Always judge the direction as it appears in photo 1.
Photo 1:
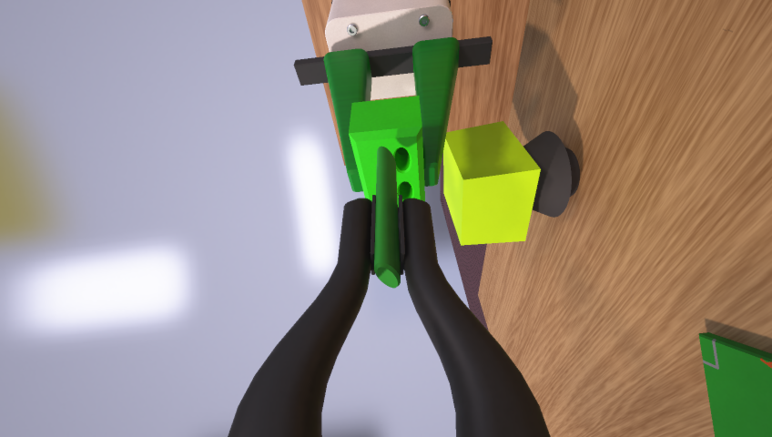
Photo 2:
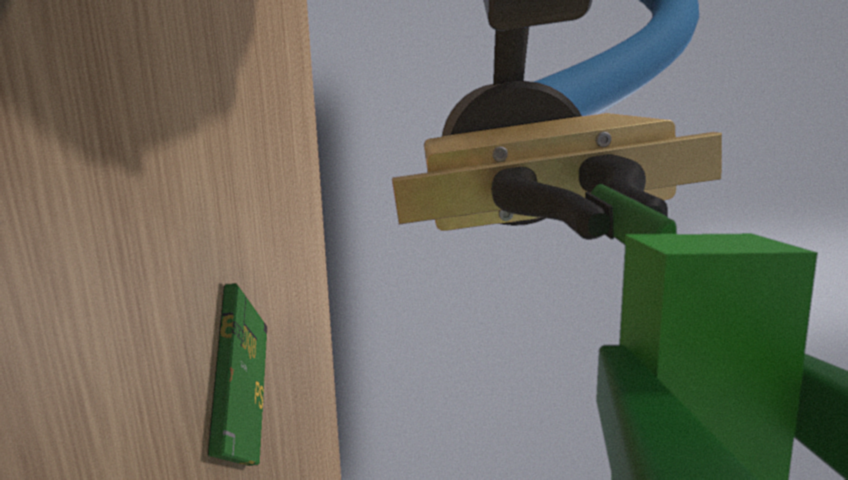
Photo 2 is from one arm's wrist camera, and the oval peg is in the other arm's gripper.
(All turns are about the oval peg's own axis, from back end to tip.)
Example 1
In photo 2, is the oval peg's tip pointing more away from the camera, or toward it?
toward
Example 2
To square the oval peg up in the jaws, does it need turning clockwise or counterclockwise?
clockwise
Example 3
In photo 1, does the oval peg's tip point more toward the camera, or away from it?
away
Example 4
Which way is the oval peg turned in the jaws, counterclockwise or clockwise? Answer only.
counterclockwise
